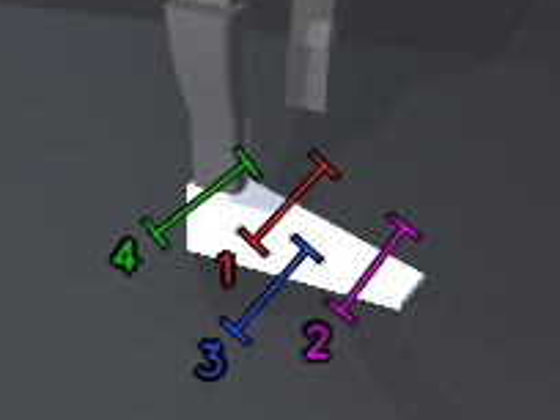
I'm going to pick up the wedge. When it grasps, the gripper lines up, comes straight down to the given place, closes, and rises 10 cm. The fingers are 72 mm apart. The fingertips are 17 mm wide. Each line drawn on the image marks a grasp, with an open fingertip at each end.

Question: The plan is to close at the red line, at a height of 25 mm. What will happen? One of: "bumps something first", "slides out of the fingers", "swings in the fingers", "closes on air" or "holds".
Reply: closes on air
